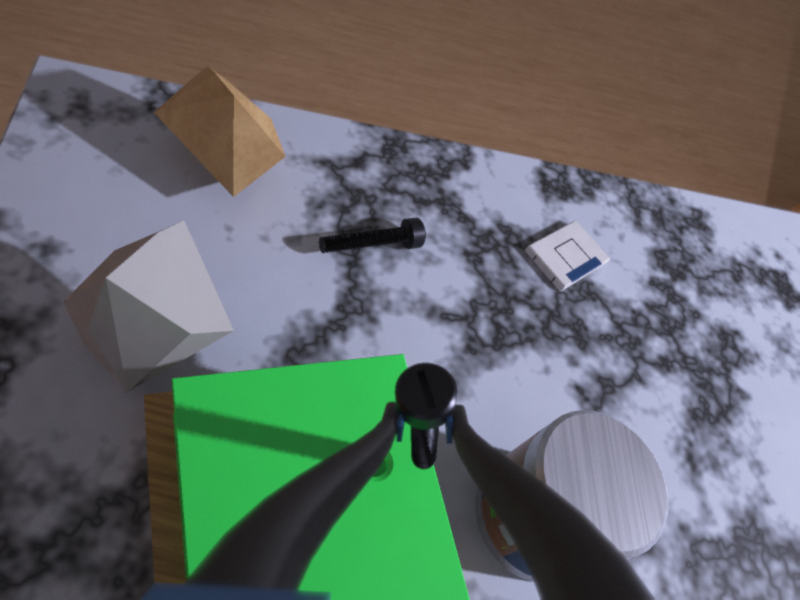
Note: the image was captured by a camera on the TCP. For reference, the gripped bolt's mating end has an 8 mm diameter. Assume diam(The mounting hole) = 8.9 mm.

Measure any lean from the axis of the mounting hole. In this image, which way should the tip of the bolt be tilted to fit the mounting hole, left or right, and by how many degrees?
Left, 17.6 degrees

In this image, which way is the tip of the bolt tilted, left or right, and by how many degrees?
Right, 17.6 degrees

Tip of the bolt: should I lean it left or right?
Left.

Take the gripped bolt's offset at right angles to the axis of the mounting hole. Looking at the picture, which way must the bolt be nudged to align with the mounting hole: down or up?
Up

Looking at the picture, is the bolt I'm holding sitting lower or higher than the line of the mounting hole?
lower

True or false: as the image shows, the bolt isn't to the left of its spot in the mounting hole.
True

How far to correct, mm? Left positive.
12.8 mm

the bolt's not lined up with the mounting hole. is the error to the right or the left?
to the right
